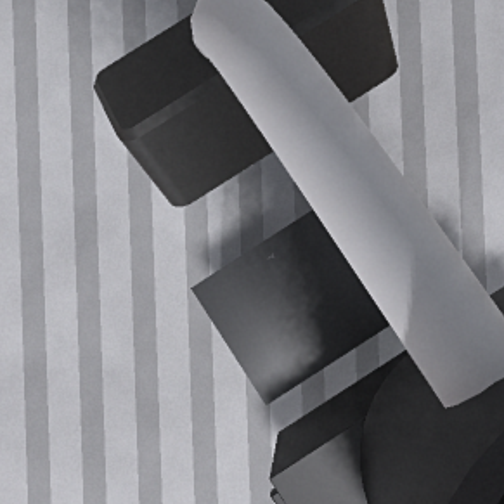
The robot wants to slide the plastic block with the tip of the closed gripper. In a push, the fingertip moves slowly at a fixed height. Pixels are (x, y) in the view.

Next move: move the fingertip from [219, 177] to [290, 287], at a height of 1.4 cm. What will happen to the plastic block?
It slides along with almost no turn.
